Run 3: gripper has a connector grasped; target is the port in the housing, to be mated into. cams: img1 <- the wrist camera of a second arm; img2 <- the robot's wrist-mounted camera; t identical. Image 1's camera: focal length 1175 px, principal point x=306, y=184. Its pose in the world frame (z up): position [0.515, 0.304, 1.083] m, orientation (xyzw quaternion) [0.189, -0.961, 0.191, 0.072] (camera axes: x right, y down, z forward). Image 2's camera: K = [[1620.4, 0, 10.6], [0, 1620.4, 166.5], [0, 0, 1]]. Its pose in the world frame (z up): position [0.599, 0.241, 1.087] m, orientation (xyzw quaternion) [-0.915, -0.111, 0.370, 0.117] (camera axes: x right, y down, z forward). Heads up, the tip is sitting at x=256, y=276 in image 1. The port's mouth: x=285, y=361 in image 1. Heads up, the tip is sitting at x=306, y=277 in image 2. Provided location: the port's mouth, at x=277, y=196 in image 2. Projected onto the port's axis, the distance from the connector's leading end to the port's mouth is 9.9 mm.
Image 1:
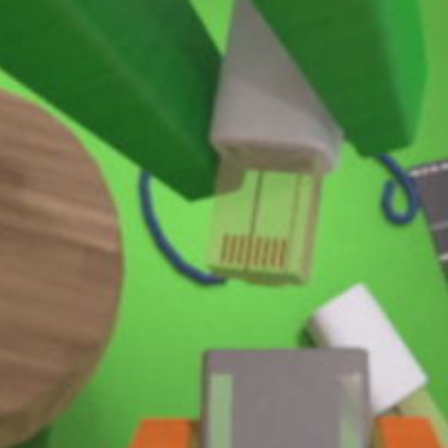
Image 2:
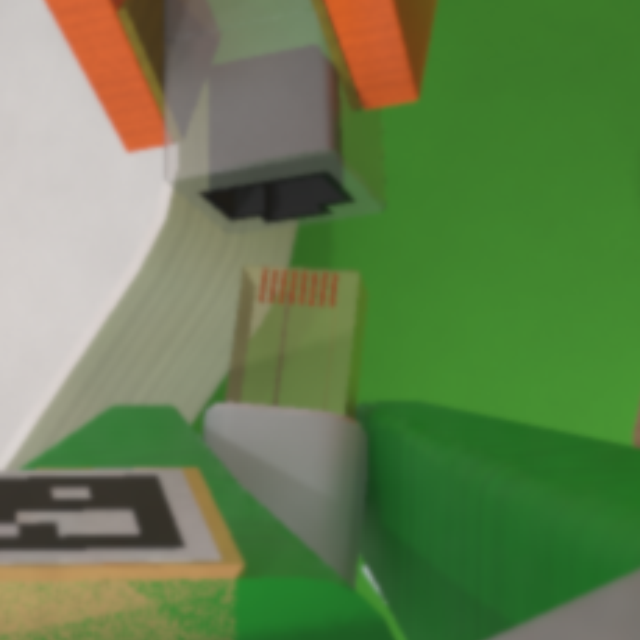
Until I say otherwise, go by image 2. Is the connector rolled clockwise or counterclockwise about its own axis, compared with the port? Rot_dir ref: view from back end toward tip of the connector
clockwise

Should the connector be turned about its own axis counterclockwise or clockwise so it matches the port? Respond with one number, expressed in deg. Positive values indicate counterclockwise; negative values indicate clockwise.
11

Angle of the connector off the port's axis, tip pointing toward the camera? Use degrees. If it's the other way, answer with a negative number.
1

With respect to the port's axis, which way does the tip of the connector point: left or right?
right

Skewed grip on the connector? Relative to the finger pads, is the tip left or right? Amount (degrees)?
11° right

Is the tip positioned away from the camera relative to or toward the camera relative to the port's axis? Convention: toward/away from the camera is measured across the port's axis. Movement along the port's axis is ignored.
toward
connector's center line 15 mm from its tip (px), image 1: x=274, y=157
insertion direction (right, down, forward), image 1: [0.01, 0.95, -0.32]
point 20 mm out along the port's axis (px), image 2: x=282, y=381
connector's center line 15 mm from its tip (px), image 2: x=289, y=422
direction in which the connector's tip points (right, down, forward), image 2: [0.18, -0.92, 0.35]
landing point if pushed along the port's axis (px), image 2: x=303, y=186
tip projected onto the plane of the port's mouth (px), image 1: x=255, y=359

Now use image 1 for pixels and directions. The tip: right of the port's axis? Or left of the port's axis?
left

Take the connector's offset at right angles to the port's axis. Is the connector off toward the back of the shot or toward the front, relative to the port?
Toward the front

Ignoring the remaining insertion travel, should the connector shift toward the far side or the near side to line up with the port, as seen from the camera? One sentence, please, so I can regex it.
It should shift toward the far side.

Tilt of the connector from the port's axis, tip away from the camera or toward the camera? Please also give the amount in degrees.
2° away

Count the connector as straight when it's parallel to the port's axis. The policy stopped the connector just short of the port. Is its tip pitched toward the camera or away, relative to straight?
Its tip is pitched away from the camera.
